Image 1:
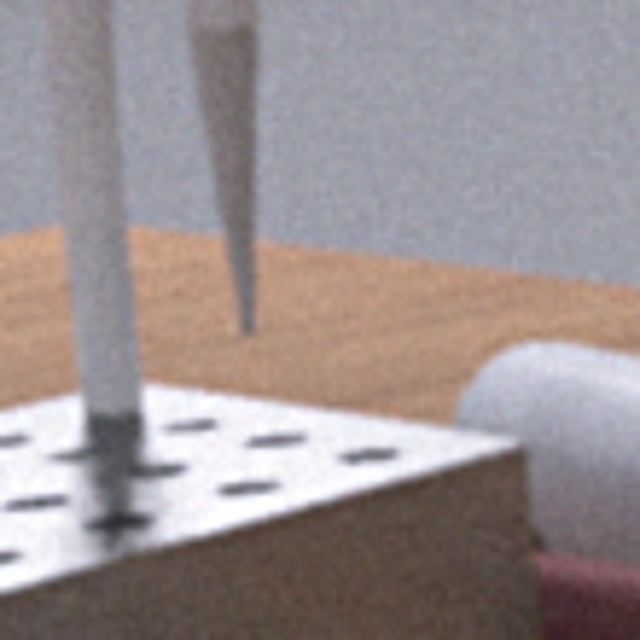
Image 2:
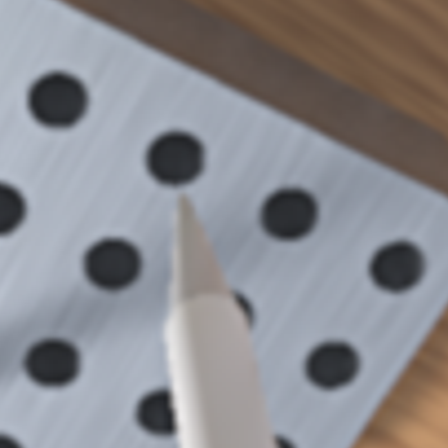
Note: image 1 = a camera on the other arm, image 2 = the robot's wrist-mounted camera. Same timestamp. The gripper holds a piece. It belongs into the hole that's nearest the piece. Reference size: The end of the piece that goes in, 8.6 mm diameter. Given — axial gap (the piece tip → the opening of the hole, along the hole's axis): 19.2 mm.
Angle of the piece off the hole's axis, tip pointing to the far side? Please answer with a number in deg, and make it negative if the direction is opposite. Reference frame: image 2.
0
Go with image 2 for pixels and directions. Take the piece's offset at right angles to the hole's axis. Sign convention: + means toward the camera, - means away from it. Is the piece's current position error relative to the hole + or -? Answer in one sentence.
The error is +.
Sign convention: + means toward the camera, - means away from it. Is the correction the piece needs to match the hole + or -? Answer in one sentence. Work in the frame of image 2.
The correction is -.
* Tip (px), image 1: (249, 334)
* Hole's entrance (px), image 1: (249, 487)
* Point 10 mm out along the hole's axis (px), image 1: (241, 409)
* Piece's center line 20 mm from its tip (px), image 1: (234, 173)
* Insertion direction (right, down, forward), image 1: [0.04, 0.96, 0.29]
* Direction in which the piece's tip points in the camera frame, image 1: [0.04, 0.96, 0.29]
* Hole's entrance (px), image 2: (175, 159)
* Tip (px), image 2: (183, 198)
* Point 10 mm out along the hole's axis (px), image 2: (180, 185)
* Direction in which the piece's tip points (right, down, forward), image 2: [-0.12, -0.31, 0.94]
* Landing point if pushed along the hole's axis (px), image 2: (174, 147)
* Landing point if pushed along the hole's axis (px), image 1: (263, 487)
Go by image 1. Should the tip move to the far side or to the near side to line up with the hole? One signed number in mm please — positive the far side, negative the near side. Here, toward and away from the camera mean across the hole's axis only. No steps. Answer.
0.6
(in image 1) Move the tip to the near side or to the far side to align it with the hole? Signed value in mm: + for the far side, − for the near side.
0.6
